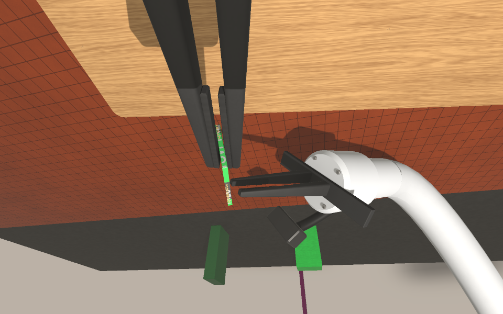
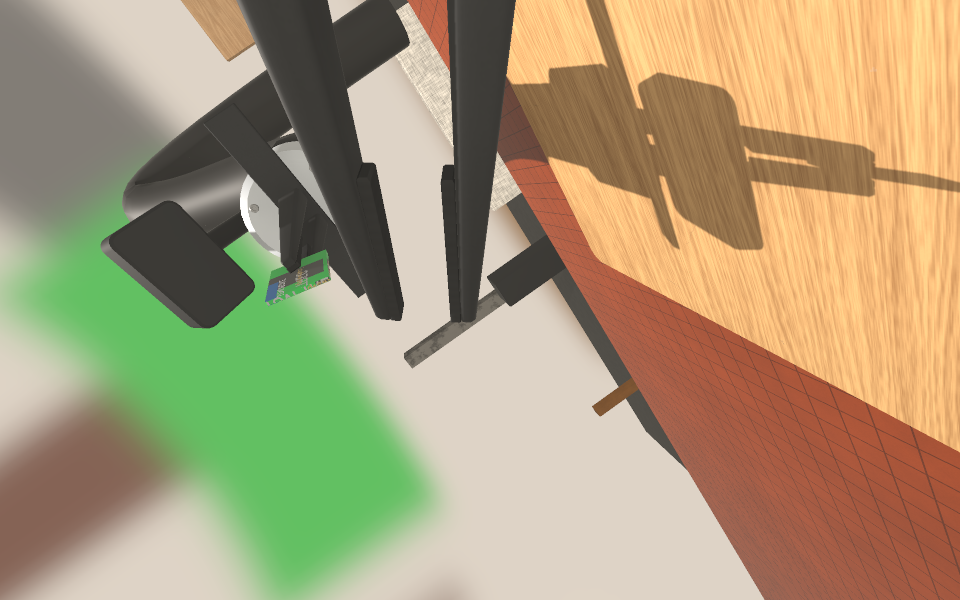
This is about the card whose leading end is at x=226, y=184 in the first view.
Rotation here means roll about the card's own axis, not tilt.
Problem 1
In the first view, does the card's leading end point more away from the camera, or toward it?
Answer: away

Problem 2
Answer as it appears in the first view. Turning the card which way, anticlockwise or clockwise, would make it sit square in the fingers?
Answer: clockwise

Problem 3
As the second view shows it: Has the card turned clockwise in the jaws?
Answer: yes

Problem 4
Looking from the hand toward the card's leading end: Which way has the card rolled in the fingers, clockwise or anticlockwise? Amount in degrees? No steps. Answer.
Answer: 14 degrees anticlockwise

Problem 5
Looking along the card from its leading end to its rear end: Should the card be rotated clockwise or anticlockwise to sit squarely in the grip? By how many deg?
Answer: 14 degrees anticlockwise
